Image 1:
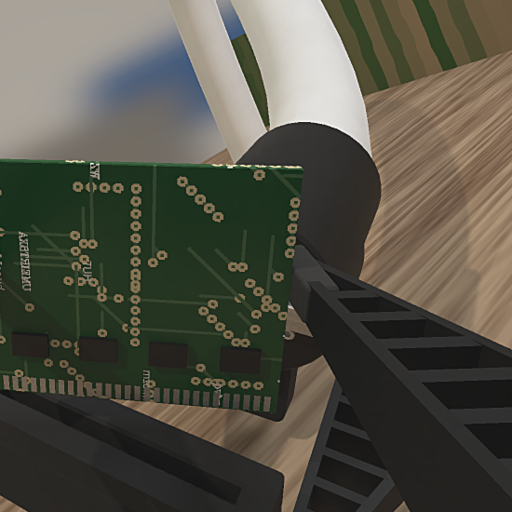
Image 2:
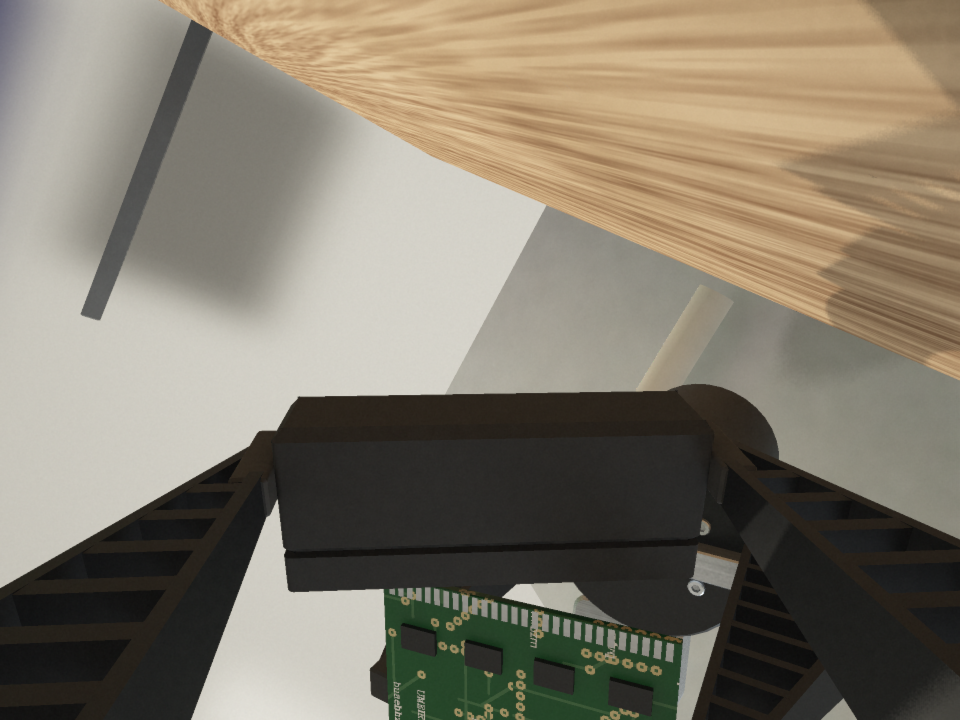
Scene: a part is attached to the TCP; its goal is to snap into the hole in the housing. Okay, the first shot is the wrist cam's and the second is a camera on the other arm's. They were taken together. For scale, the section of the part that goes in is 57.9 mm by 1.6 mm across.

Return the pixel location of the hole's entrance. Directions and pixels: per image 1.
[101, 430]
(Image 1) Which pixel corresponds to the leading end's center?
[132, 398]
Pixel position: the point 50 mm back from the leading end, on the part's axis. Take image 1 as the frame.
[133, 173]
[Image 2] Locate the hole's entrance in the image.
[491, 555]
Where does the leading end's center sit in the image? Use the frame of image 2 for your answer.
[520, 603]
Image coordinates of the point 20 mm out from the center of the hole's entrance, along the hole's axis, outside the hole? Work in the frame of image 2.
[490, 639]
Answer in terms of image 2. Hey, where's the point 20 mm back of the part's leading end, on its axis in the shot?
[519, 694]
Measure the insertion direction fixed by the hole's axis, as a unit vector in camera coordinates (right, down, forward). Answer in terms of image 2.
[0.01, -0.94, -0.33]
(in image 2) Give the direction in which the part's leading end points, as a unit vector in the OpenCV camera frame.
[0.00, -0.97, -0.23]
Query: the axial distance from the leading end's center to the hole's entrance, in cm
0.73 cm
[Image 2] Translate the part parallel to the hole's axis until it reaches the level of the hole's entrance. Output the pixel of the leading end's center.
[522, 571]
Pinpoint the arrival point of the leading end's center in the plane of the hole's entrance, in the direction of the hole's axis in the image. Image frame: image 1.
[134, 424]
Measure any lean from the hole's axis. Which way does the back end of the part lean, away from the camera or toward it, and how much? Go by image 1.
Away from the camera, 5 degrees.
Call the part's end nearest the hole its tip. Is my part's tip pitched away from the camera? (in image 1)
No.
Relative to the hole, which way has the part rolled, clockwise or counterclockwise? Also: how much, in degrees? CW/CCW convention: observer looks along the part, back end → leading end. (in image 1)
counterclockwise, 25 degrees
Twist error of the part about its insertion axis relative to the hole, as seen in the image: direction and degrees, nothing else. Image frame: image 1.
counterclockwise 25°
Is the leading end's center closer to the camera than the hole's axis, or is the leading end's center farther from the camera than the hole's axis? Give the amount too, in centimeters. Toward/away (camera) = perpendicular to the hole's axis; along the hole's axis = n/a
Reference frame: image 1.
farther, 0.11 cm
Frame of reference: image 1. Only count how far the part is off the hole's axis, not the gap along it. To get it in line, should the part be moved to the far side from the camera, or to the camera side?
To the camera side, 1.1 mm.
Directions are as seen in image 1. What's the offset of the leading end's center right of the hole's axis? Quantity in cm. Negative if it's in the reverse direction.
0.70
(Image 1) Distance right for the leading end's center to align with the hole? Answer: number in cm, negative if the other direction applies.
-0.70
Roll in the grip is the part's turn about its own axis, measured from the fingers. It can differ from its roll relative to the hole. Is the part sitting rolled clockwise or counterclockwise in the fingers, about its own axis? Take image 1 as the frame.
clockwise
